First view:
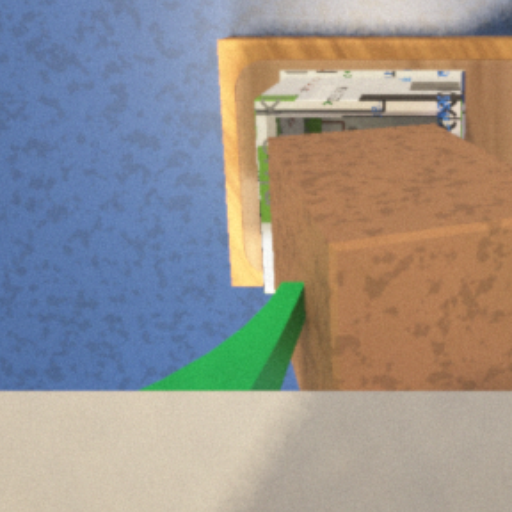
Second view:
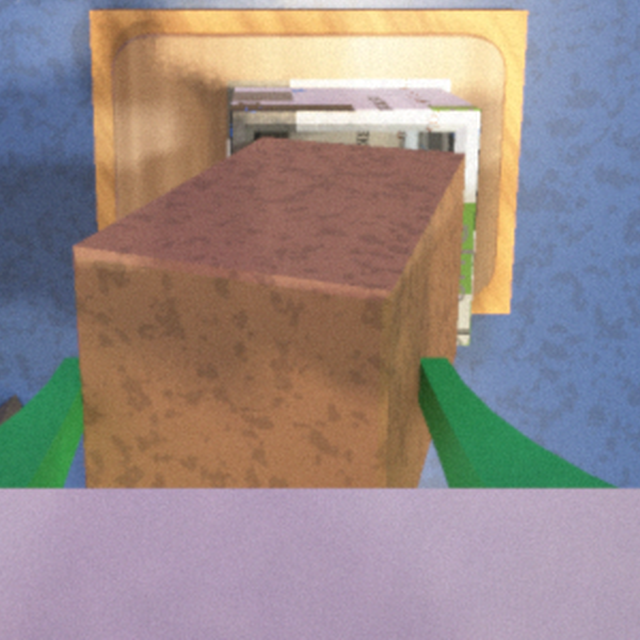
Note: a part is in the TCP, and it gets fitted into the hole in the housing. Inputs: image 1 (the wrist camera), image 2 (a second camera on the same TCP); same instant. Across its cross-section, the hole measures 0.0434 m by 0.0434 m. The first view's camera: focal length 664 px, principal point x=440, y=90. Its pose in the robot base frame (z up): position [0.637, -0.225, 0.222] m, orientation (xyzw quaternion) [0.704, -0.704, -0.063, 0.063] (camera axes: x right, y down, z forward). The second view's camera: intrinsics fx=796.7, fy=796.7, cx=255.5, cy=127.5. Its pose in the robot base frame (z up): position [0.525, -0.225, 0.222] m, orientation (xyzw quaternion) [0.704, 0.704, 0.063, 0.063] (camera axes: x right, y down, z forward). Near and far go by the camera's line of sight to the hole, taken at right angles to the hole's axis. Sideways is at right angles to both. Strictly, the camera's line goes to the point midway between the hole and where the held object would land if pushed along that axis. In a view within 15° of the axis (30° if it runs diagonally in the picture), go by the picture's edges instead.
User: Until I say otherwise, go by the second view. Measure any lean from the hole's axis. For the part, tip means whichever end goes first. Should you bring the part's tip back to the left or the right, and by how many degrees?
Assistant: The left, 20.1°
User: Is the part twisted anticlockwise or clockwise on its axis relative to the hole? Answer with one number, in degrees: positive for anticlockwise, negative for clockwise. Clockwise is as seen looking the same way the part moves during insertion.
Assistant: 0.0
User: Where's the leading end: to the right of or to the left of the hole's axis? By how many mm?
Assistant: Right, 0.2 mm
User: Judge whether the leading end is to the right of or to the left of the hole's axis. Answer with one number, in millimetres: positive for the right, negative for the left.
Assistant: 0.2
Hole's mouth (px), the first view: x=360, y=199
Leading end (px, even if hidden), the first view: x=355, y=210
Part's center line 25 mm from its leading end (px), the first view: x=383, y=246
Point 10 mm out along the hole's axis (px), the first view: x=355, y=213
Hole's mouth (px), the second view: x=353, y=231
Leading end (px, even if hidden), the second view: x=358, y=241
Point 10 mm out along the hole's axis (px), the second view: x=359, y=246
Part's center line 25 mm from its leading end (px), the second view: x=325, y=286
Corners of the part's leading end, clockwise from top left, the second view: x=268, y=141, x=461, y=156, x=452, y=346, x=268, y=316
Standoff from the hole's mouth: 7.8 mm
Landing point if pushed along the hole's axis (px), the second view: x=354, y=230
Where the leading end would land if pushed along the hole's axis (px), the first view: x=359, y=200
